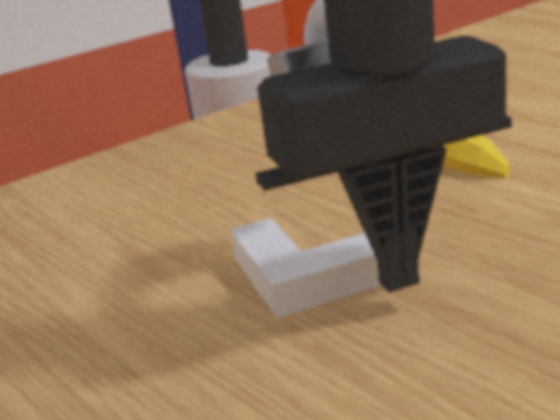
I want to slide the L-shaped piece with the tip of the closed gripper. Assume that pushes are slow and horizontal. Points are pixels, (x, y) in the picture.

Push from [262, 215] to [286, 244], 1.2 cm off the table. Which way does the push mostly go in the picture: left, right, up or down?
down

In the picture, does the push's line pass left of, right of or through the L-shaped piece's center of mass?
Through it

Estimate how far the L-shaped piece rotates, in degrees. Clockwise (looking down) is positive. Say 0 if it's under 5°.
0
